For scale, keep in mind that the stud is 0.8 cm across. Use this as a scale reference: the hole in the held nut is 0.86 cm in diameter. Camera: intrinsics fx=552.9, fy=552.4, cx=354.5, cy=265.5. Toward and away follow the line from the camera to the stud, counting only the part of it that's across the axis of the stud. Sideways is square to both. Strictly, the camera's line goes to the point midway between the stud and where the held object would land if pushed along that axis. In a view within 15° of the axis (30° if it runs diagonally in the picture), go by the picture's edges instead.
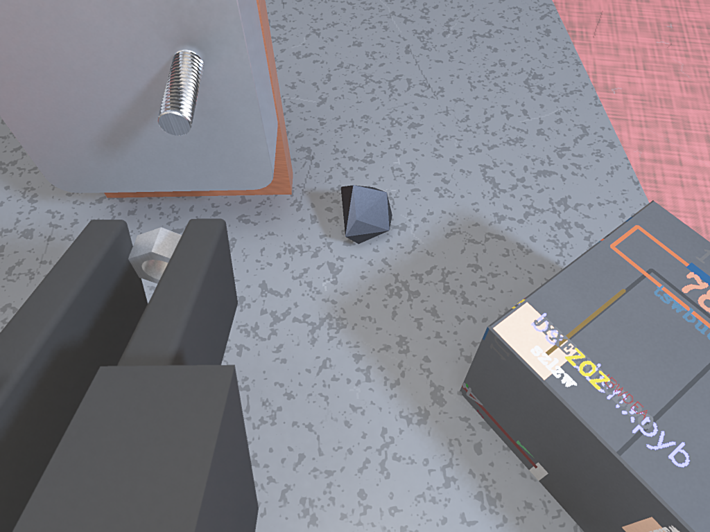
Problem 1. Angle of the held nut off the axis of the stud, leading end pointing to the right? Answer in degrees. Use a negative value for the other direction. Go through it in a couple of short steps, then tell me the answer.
Leading end at [170, 246]
10 mm back along its center line: [157, 283]
If it were straight, that would be at [162, 284]
The difference has a component of 5.6 px to the left
At about 4.82 px/mm, that's 5.6 / 4.82 = 1.2 mm
Its tail end leans asin(1.2 / 10) = 7° that way, so its leading end points to the right
Final answer: +7

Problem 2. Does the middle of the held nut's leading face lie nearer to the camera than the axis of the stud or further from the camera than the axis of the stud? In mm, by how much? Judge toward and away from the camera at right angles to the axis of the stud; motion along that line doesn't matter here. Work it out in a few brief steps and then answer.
Leading end at [170, 246], stud at [174, 124]
Gap along the axis ≈ 28.4 mm
Pushed straight on, it lands at [188, 154]
Its miss has a component of 25.7 px further from the camera
Scale that way ≈ 2.77 px/mm
Offset = 25.7 / 2.77 = 9.3 mm
Final answer: Further, 9.3 mm
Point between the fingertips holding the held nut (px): [168, 263]
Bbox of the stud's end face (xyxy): [157, 112, 190, 136]
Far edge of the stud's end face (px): [172, 135]
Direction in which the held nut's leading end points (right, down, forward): [0.10, -0.82, 0.56]
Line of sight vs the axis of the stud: 46°
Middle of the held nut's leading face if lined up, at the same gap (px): [152, 218]
